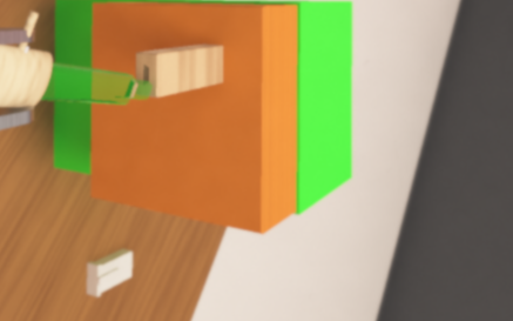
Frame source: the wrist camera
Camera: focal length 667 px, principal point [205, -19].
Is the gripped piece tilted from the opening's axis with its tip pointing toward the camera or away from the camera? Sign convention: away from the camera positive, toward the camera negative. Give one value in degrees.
10
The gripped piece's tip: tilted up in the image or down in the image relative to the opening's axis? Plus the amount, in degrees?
Down, 8 degrees
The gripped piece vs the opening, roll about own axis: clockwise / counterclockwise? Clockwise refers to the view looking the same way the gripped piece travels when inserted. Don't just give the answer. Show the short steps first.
Across its tip, its midline runs from [145, 100] to [151, 82]
Matched to the opening, that would run from [147, 100] to [149, 82]
So it's rolled about 16° clockwise
Final answer: Clockwise
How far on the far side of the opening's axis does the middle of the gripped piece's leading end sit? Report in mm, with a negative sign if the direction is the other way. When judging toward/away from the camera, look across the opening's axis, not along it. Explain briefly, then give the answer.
Tip at [148, 91], opening at [146, 74]
Gap along the axis ≈ 0.6 mm
Pushed straight in, it lands at [149, 91]
Its miss has a component of 0.9 px toward the camera
Scale that way ≈ 3.32 px/mm
Offset = 0.9 / 3.32 = 0.3 mm
Final answer: -0.3
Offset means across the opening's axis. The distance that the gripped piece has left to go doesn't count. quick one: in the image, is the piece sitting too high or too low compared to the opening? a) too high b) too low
b
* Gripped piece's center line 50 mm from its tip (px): [14, 77]
